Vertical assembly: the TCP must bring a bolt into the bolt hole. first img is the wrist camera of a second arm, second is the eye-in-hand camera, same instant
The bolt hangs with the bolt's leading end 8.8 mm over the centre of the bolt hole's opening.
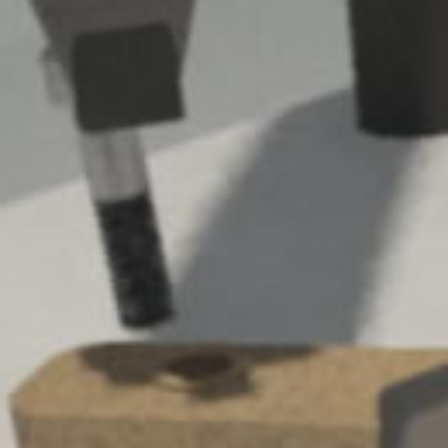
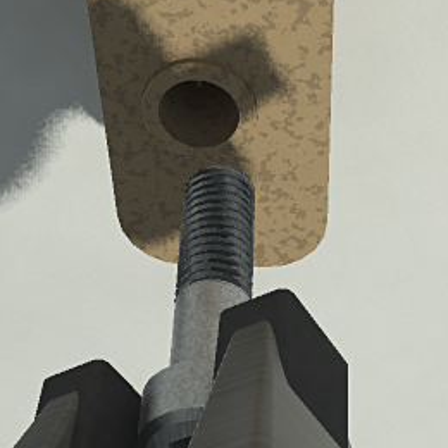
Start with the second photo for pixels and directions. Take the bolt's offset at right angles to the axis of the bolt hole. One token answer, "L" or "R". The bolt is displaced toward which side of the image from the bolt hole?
R
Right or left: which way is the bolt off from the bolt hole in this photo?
It's off to the right.
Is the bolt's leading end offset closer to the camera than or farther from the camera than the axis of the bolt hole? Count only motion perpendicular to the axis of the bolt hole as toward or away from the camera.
Farther
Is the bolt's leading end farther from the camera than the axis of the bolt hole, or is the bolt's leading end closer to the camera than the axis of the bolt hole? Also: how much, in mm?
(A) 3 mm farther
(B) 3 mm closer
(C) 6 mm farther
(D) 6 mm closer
C
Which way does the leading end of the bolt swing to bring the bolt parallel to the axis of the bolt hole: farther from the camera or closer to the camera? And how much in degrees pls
Farther, 3 deg
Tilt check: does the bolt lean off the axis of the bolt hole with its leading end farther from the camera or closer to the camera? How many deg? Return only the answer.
Closer, 3 deg
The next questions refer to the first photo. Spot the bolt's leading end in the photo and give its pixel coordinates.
[148, 321]
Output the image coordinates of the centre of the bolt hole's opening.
[199, 365]
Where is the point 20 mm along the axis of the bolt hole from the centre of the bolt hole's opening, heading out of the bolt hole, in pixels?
[183, 248]
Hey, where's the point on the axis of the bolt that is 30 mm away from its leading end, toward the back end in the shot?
[109, 140]
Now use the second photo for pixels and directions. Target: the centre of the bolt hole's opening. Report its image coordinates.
[198, 114]
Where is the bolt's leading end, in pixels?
[220, 190]
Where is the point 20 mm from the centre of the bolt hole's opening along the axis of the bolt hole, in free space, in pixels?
[184, 205]
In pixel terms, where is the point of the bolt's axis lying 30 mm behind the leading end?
[210, 354]
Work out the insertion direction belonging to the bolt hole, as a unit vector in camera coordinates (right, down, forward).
[0.00, -0.73, 0.69]
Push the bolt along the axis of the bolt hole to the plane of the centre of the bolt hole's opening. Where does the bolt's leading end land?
[224, 151]
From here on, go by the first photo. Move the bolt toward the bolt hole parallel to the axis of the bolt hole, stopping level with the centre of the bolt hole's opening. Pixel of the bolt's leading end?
[156, 372]
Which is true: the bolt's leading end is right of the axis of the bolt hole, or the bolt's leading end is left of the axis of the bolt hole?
Left
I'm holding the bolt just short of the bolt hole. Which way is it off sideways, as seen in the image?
Left.
